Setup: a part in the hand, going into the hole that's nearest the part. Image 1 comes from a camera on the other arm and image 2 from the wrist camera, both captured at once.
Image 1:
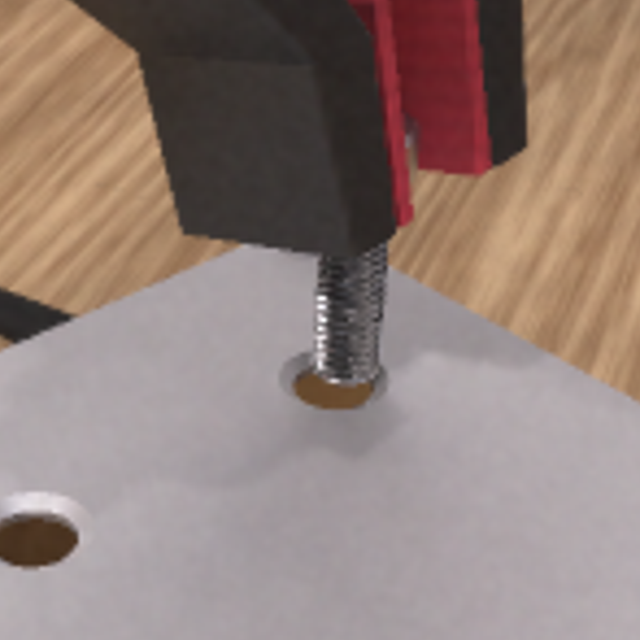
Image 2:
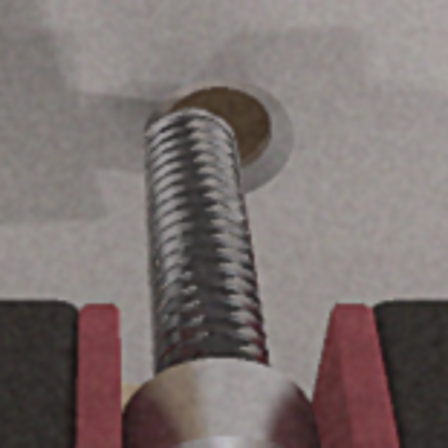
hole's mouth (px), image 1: [333, 378]
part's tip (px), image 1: [345, 368]
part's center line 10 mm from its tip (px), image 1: [350, 294]
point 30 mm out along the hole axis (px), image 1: [348, 143]
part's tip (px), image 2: [189, 143]
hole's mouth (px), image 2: [218, 140]
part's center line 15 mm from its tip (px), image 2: [203, 290]
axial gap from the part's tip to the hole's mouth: 0.2 mm
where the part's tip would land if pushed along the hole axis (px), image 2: [189, 142]
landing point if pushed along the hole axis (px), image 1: [345, 369]

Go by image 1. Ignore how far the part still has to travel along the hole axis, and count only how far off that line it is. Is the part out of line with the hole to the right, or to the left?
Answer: right

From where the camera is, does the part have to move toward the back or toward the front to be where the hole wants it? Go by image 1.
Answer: front

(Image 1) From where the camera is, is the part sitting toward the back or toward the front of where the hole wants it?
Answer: back
